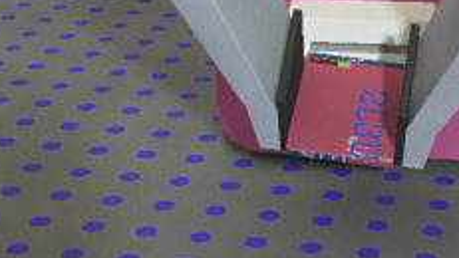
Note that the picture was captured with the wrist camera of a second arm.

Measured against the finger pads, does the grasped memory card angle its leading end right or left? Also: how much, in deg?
0°
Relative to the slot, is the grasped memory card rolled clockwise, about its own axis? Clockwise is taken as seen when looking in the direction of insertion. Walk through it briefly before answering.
Across its leading end, its midline runs from (307, 54) to (407, 67)
Matched to the slot, that would run from (307, 57) to (407, 64)
So it's rolled about 5° clockwise
Answer: Yes
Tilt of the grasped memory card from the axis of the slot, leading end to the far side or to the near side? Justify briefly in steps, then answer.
If it were straight, the grasped memory card would be seen about 22° from end-on
It's seen about 43° from end-on
Its back end leans 43 - 22 = 21° to the far side, so its leading end points to the near side
Answer: Near side
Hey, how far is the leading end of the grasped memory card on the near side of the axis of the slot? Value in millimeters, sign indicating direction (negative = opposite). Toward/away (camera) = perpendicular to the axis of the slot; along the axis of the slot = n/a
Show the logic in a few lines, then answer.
Leading end at (357, 60), slot at (359, 48)
Gap along the axis ≈ 8.4 mm
Pushed straight in, it lands at (359, 48)
Its miss has a component of 0.1 px to the far side
Scale that way ≈ 3.82 px/mm
Offset = 0.1 / 3.82 = 0.0 mm
Answer: 0.0
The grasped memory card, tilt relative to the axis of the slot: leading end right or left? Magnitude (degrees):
1° right
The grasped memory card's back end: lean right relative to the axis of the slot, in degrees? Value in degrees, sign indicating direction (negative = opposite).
-1
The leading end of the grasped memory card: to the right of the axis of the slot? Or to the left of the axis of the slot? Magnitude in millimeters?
0.0 mm
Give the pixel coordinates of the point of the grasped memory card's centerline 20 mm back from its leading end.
(346, 120)
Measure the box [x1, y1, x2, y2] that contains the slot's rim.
[310, 41, 409, 54]
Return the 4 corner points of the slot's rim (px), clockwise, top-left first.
(310, 41), (409, 44), (409, 54), (310, 51)
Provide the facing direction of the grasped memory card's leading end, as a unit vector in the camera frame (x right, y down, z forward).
[0.14, -0.75, 0.65]
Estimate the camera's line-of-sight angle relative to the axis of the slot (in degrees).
21
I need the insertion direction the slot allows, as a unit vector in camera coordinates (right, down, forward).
[0.07, -0.46, 0.88]
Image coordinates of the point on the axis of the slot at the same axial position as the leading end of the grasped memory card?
(357, 60)
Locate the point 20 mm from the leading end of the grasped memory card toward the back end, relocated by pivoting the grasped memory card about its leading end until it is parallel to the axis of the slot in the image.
(351, 93)
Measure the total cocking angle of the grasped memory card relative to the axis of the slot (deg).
22
